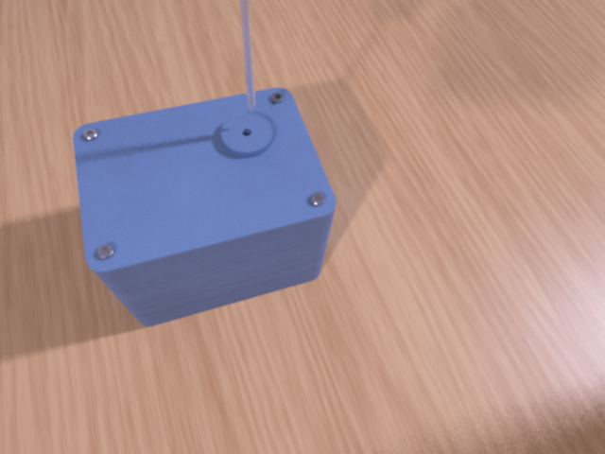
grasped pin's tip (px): [251, 112]
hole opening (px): [246, 131]
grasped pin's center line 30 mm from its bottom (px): [246, 28]
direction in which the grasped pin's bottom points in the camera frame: [-0.06, 0.45, 0.89]
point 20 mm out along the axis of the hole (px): [242, 83]
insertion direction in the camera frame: [-0.06, 0.48, 0.87]
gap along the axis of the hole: 6.3 mm
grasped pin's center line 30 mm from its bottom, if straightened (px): [246, 25]
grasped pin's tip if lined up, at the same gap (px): [245, 118]
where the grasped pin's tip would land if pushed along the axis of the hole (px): [252, 125]
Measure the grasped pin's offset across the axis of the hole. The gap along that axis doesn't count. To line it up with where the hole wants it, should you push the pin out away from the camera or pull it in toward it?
Pull in
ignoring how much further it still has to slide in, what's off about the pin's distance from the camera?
it's too far
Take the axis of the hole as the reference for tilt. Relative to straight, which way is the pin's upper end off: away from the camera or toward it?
Its upper end is off toward the camera.
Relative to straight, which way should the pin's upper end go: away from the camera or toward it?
Its upper end should go away from the camera.
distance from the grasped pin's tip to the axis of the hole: 3.1 mm
